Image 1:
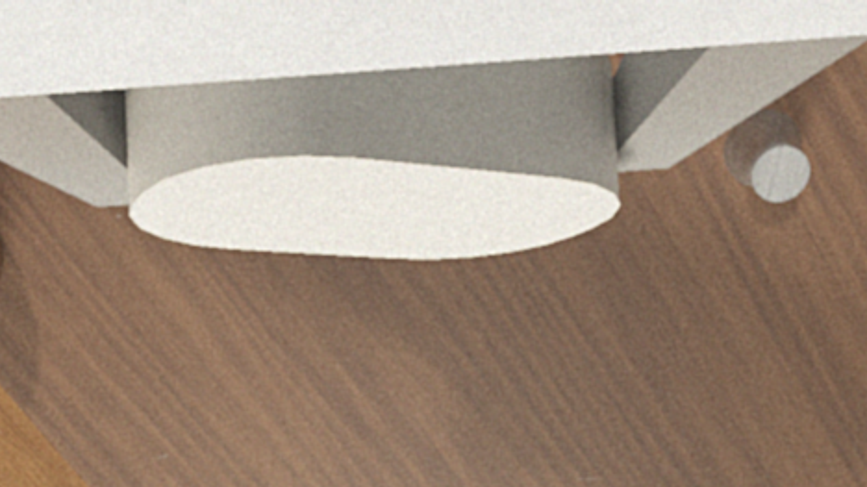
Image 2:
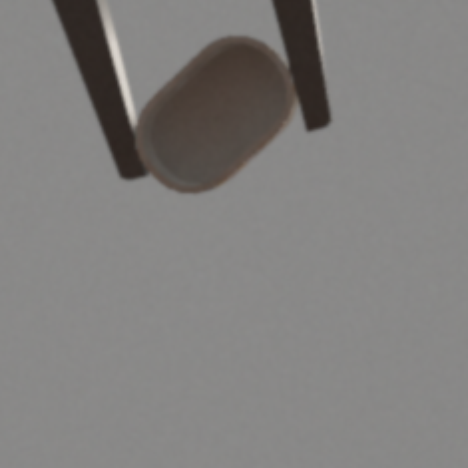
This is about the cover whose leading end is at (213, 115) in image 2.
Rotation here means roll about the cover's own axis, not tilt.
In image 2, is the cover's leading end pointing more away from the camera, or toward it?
Toward

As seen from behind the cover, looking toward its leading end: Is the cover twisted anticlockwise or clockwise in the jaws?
Clockwise
